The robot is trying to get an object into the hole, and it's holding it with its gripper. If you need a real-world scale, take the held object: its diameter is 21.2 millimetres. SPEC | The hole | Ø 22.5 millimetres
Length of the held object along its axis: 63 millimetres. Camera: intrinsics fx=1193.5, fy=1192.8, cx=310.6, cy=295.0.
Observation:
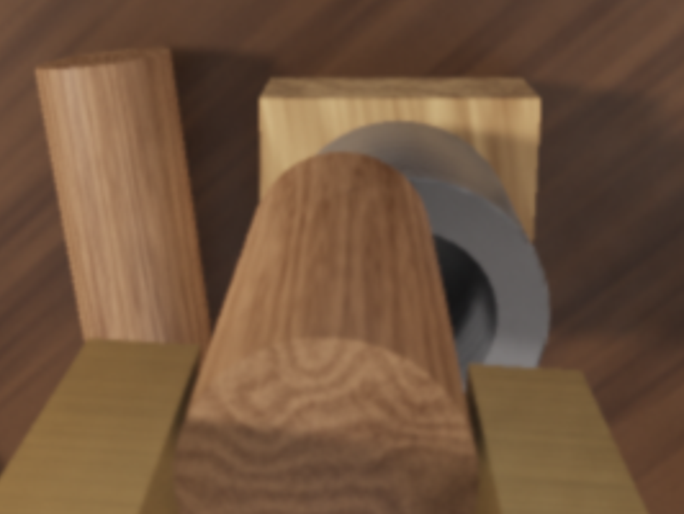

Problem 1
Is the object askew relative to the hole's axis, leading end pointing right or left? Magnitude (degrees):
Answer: 0 degrees
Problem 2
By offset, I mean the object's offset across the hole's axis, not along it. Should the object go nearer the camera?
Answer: No
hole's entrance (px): (405, 319)
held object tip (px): (341, 239)
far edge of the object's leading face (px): (344, 322)
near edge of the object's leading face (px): (338, 151)
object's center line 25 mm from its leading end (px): (336, 306)
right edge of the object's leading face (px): (430, 236)
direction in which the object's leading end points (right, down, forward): [0.04, -0.31, 0.95]
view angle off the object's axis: 16 degrees
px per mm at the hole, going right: 8.2
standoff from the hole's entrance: 1.4 mm
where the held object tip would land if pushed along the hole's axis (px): (341, 236)
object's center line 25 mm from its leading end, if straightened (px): (336, 306)
